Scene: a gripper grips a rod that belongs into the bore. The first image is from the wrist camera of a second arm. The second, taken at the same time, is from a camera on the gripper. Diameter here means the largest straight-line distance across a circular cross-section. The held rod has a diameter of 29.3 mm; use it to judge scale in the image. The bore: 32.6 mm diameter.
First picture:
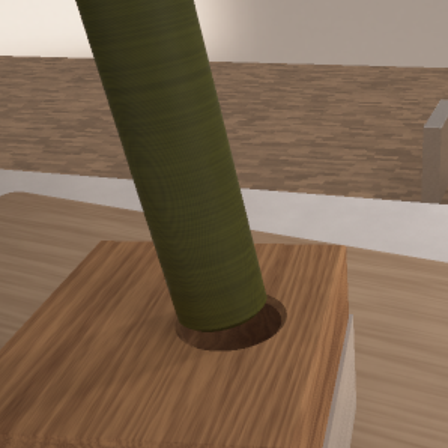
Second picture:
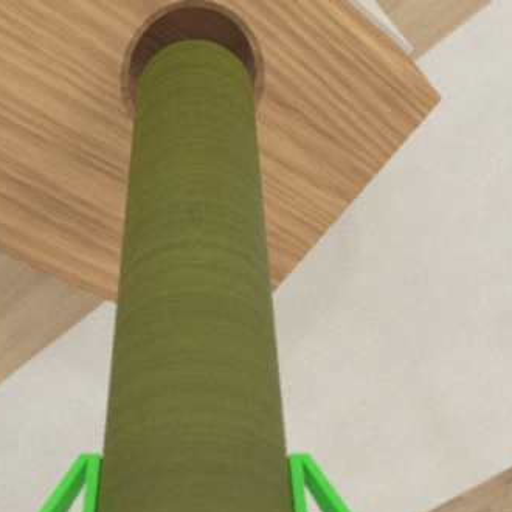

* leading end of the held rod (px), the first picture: (223, 311)
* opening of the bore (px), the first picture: (231, 319)
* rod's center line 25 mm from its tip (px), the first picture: (204, 241)
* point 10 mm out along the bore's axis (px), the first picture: (227, 292)
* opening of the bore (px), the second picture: (193, 83)
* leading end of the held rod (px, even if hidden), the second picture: (194, 98)
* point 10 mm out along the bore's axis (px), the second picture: (197, 101)
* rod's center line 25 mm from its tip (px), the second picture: (194, 156)
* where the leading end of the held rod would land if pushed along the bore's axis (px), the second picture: (193, 92)
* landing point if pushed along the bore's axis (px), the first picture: (225, 320)
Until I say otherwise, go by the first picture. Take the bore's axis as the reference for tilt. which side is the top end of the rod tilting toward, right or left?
left
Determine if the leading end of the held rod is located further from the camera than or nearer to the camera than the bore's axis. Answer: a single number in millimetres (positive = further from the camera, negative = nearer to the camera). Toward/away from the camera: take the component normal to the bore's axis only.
-0.5
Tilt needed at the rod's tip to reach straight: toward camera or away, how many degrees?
Away, 5°
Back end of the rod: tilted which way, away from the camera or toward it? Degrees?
Away from the camera, 5°
